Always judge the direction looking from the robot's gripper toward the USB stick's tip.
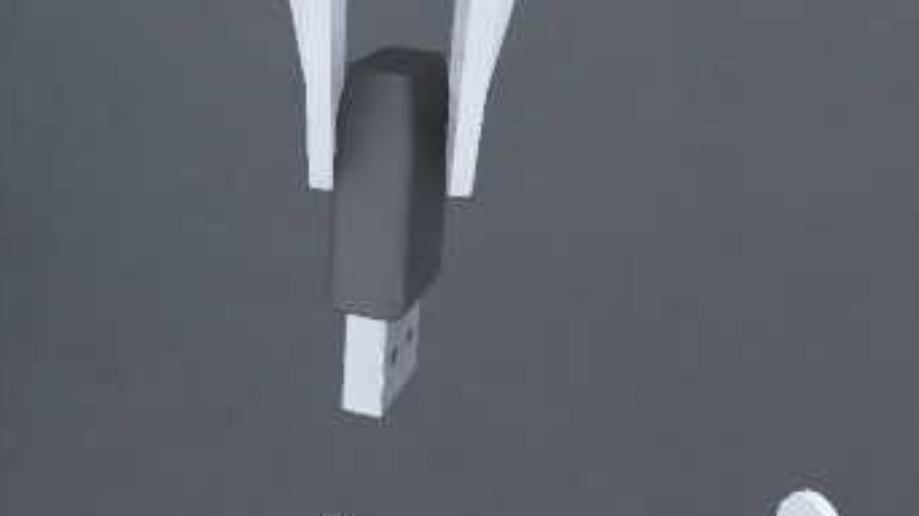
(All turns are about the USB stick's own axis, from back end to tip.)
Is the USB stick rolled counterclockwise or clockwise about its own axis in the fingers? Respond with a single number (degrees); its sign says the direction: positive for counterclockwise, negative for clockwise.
-19
